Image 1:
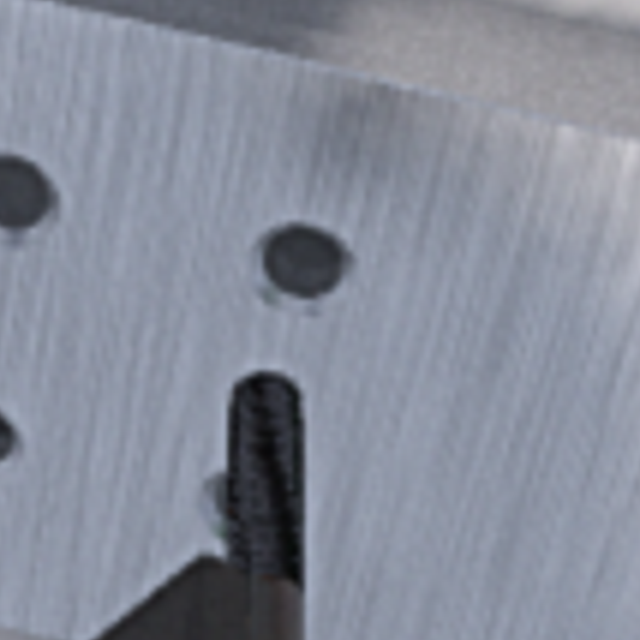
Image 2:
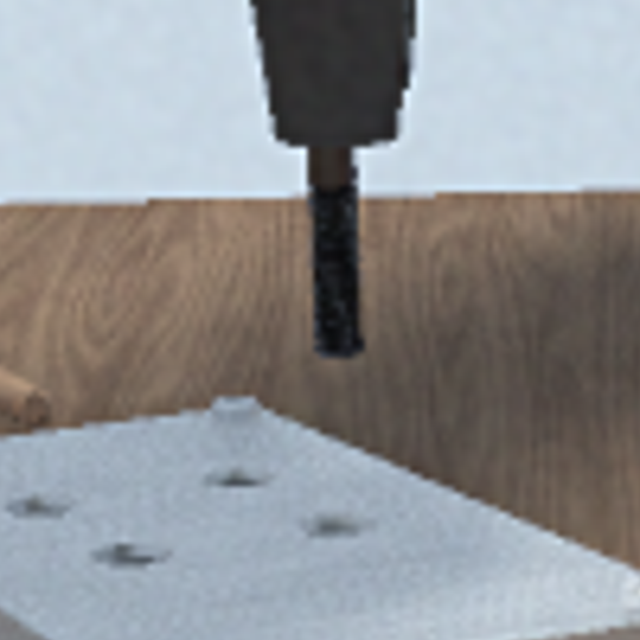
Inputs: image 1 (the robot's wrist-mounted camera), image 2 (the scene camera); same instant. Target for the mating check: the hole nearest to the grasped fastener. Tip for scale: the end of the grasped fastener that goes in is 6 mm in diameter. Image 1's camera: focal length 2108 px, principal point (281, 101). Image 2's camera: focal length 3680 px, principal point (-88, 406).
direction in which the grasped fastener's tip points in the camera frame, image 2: [0.09, 0.91, 0.40]
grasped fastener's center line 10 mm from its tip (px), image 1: (265, 486)
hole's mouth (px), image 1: (302, 270)
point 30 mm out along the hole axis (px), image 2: (331, 279)
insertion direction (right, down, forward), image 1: [0.14, -0.44, 0.89]
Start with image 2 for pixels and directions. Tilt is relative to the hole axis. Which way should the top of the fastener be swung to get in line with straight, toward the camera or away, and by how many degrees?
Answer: Away from the camera, 10.9°
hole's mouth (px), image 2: (337, 524)
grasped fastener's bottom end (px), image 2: (339, 350)
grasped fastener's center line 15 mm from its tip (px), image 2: (334, 232)
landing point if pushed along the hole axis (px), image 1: (301, 261)
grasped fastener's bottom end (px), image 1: (266, 396)
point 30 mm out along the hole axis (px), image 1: (249, 472)
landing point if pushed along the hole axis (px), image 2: (343, 523)
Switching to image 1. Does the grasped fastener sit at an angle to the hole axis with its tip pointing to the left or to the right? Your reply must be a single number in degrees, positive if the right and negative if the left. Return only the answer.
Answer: -9.4
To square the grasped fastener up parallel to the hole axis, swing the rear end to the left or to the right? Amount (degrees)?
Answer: 9.4 degrees left
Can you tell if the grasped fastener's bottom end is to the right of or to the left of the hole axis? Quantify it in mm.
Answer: 0 mm
